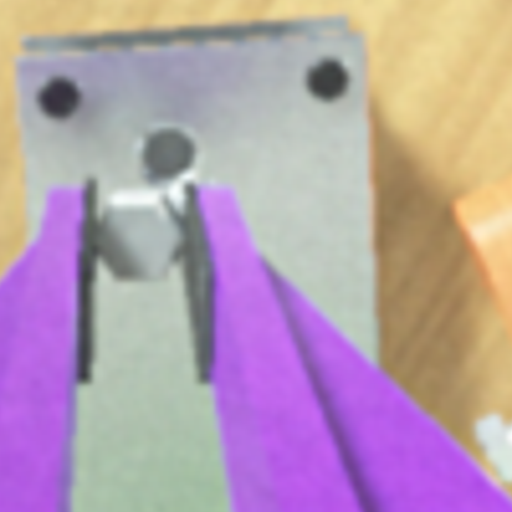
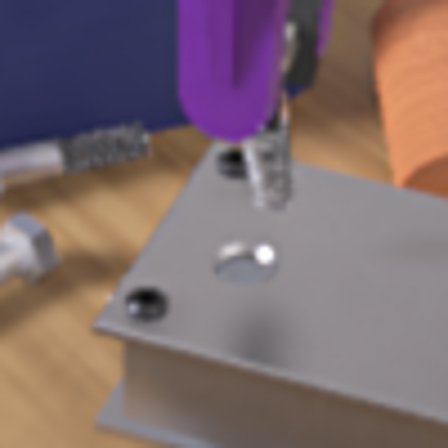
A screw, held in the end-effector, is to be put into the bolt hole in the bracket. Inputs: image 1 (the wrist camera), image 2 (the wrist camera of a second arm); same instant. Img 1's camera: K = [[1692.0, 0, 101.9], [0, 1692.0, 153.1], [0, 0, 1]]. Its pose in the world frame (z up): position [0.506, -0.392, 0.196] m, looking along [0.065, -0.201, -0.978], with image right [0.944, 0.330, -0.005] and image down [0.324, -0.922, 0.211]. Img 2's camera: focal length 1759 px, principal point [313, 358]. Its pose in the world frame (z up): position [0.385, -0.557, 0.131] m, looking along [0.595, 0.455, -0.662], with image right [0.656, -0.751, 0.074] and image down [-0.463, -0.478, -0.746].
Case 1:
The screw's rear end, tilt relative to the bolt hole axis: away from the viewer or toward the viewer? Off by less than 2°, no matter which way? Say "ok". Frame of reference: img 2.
toward
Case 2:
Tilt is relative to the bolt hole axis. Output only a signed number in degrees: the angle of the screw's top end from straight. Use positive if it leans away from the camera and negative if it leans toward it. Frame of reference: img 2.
-13
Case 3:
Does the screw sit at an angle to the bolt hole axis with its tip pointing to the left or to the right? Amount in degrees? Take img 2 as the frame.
9° right
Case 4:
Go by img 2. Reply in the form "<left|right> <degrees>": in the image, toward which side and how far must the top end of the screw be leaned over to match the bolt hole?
right 9
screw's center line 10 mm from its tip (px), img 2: [267, 143]
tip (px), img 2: [275, 194]
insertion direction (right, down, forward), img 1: [0.01, -0.21, 0.98]
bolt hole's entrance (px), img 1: [169, 155]
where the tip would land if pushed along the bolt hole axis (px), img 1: [189, 176]
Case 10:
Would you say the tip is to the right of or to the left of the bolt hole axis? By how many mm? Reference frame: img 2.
3 mm right
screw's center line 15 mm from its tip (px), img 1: [166, 216]
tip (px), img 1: [193, 195]
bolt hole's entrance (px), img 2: [245, 264]
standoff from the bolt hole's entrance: 11 mm
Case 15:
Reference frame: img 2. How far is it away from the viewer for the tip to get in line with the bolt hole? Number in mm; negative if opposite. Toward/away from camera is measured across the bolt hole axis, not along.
-2
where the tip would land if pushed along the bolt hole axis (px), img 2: [270, 259]
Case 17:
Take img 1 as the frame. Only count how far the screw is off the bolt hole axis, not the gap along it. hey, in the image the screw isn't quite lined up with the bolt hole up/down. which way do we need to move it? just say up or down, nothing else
up
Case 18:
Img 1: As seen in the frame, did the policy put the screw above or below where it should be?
Below
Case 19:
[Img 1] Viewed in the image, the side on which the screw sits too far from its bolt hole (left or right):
Right
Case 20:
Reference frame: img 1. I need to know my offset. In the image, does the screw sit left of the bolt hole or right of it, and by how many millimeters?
Right of it, 3 mm
